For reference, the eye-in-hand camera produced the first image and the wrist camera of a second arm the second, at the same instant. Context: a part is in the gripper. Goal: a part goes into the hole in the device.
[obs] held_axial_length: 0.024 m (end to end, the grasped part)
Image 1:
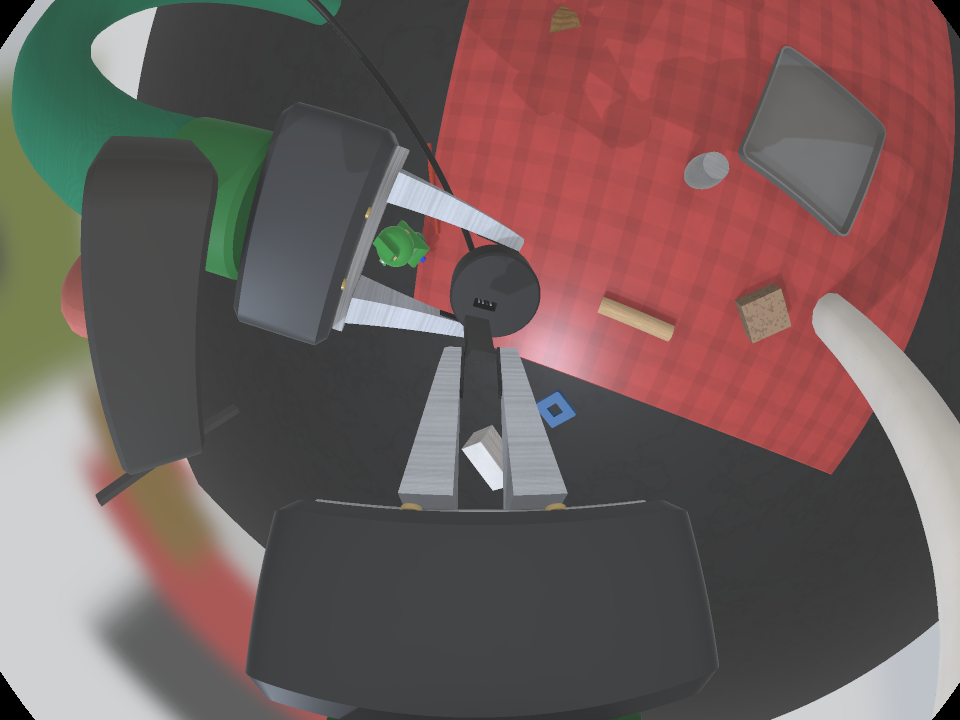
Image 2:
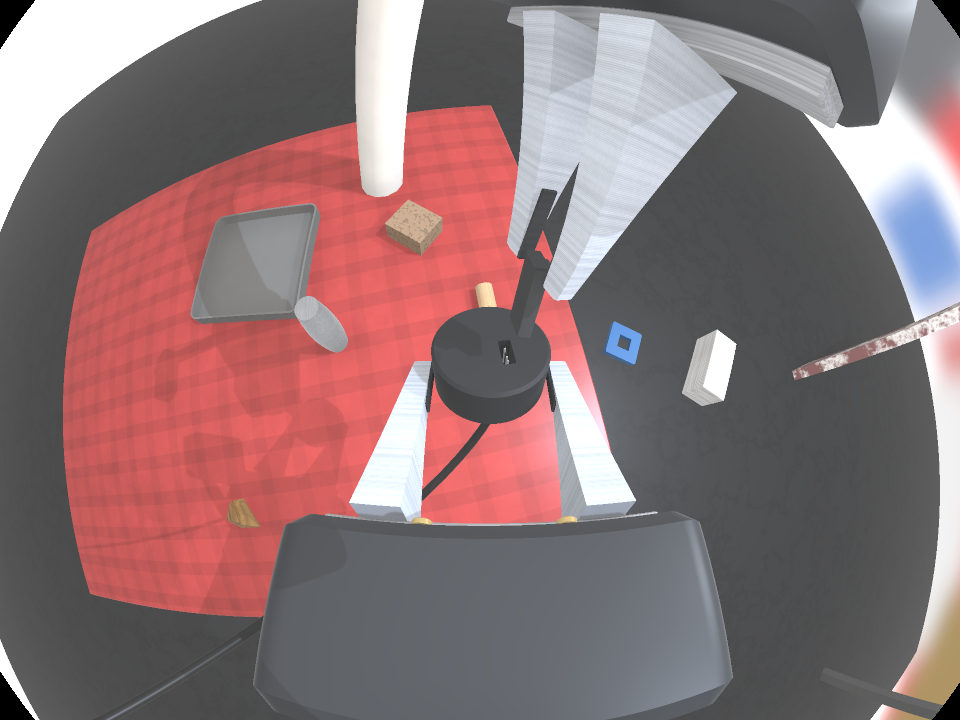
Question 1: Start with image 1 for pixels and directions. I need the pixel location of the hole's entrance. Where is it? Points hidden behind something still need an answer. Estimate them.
(485, 304)
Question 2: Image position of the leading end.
(476, 320)
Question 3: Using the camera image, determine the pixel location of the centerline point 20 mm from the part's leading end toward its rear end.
(479, 349)
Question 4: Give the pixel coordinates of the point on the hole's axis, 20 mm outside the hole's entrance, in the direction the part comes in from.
(487, 321)
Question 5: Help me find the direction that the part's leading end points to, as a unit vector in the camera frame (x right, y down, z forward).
[-0.09, -0.66, 0.75]
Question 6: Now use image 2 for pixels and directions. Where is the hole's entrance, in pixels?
(506, 351)
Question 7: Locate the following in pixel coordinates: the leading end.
(519, 326)
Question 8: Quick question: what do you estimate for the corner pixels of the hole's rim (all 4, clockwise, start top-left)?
(497, 341), (510, 339), (516, 363), (503, 364)
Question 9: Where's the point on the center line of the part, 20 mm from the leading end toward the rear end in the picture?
(534, 273)
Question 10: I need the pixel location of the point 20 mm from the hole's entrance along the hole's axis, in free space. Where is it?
(511, 311)
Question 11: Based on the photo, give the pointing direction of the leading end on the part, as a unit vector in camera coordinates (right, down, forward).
[-0.16, 0.72, 0.68]
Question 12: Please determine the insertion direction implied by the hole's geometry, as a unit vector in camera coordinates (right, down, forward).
[-0.02, 0.64, 0.77]
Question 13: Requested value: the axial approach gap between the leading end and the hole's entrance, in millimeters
17.0 mm
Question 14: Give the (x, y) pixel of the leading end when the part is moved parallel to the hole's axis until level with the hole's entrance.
(515, 360)
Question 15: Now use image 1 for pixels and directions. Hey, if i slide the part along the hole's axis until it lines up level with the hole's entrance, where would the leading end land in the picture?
(475, 306)
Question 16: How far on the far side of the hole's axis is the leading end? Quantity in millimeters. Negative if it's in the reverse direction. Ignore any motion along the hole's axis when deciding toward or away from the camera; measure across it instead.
0.4
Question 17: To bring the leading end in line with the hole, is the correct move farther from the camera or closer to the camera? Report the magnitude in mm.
closer, 0.4 mm
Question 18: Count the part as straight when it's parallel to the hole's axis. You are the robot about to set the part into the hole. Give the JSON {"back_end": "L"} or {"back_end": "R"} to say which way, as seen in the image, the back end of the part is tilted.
{"back_end": "R"}
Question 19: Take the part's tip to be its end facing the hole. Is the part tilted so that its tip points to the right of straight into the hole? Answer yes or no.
no
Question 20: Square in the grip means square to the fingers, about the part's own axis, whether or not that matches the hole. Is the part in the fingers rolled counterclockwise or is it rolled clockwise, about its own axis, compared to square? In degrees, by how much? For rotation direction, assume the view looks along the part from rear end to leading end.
clockwise, 17°
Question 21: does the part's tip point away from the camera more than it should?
no
